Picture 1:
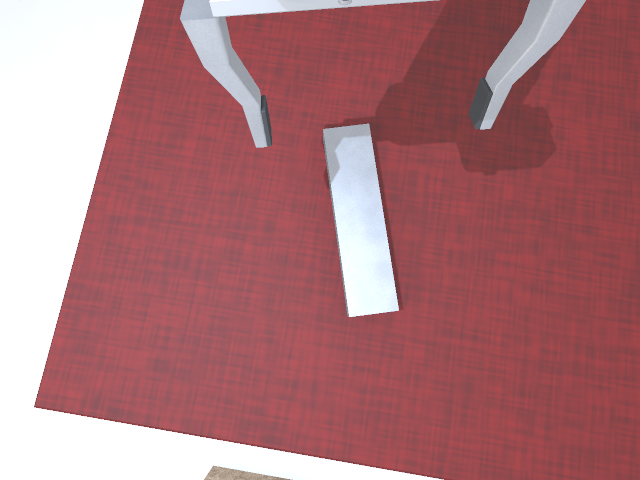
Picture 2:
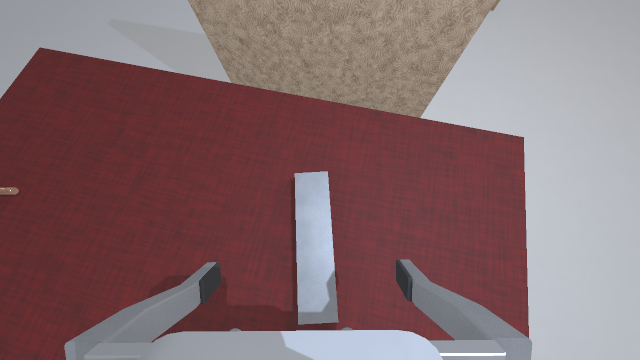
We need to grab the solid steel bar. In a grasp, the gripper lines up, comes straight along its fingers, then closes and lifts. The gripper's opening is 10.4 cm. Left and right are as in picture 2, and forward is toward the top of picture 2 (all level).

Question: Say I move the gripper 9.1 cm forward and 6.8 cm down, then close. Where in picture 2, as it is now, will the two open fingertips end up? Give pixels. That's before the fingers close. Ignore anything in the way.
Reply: [261, 170] and [368, 168]

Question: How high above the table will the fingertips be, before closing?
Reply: 3.9 cm

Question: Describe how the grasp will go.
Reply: The fingers miss it, and close on air.

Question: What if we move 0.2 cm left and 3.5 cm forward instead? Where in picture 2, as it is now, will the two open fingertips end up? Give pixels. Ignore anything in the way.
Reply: [225, 215] and [387, 212]

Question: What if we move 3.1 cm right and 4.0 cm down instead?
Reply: [283, 270] and [423, 268]

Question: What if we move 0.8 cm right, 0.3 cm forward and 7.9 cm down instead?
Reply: [266, 265] and [380, 263]

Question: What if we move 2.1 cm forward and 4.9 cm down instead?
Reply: [248, 241] and [376, 239]

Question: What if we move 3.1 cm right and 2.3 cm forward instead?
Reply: [275, 233] and [443, 230]

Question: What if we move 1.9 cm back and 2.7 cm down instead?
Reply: [233, 301] and [387, 299]
